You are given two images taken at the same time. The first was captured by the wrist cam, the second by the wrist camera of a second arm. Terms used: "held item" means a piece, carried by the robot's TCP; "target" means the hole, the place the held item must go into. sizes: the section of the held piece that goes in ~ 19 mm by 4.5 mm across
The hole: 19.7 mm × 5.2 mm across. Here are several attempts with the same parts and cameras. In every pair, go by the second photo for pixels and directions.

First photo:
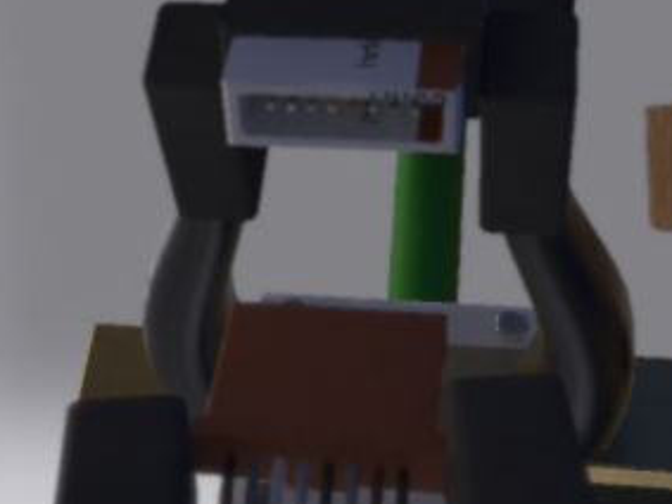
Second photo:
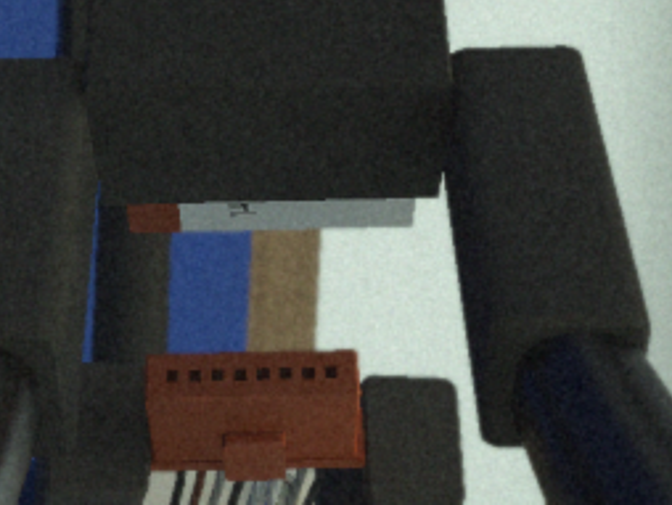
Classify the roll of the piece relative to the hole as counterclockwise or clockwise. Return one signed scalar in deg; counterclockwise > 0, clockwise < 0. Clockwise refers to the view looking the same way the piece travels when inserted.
0

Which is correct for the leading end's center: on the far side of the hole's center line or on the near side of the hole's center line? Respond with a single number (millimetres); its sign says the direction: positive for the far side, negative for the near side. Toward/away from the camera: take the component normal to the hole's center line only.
-7.0

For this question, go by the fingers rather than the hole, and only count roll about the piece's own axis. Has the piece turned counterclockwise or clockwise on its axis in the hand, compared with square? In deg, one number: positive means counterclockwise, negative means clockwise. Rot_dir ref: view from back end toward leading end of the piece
0

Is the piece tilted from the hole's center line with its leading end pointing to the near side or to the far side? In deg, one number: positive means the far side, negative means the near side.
0

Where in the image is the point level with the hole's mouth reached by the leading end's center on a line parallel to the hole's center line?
x=246, y=267

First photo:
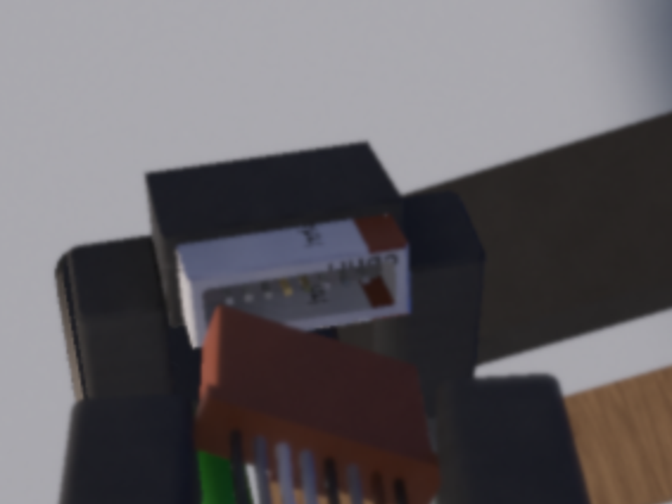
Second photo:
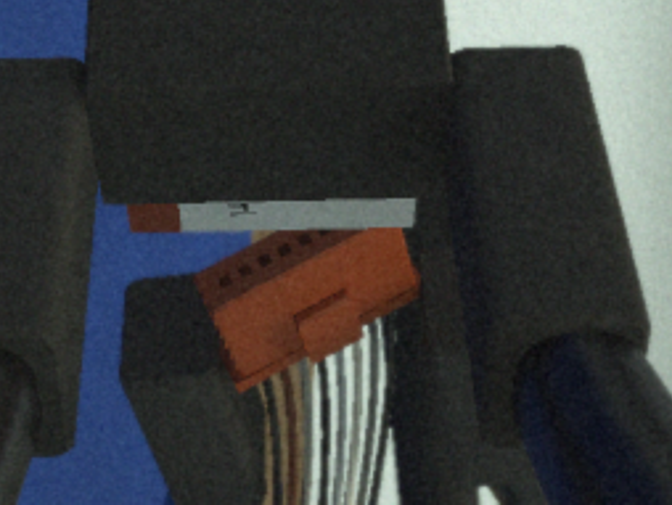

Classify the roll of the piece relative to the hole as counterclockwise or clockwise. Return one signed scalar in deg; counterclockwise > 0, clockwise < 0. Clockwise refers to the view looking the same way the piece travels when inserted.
-24

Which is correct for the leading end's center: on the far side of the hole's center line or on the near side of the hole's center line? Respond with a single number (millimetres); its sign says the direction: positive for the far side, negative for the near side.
3.0

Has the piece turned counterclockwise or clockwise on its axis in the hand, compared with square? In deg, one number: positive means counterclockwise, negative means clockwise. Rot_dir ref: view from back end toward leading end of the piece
-24

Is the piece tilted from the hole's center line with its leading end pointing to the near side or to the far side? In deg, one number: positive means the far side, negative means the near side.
0

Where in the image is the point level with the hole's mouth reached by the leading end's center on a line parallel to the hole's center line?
x=294, y=155

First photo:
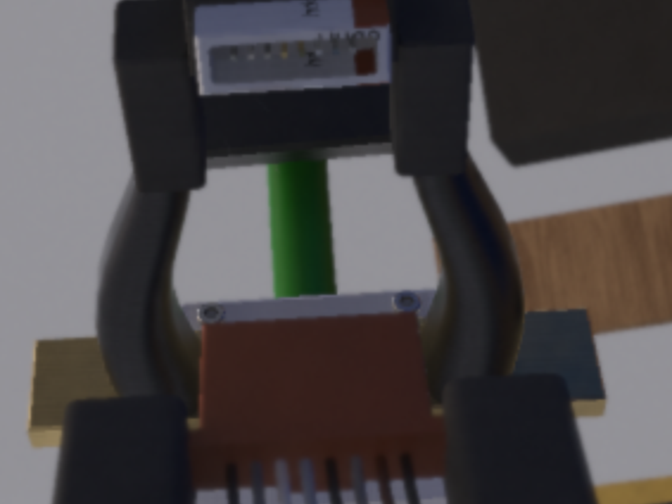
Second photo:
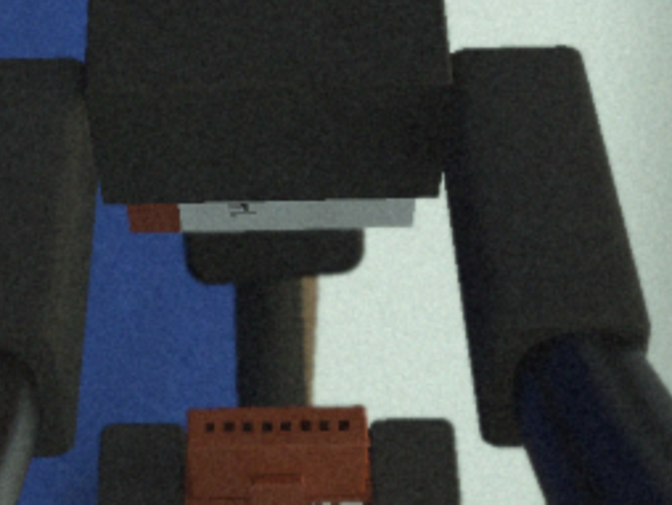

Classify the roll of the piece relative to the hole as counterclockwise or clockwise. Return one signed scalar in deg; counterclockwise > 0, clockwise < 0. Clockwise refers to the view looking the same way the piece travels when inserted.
0

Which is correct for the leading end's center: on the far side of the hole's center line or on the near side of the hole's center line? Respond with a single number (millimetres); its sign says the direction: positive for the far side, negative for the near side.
0.0

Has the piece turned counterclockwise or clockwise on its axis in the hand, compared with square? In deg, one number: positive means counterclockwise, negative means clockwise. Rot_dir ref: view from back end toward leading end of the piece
0

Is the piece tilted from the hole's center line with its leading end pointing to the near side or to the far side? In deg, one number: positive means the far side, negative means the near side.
0

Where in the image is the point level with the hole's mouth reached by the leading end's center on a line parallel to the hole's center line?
x=270, y=187
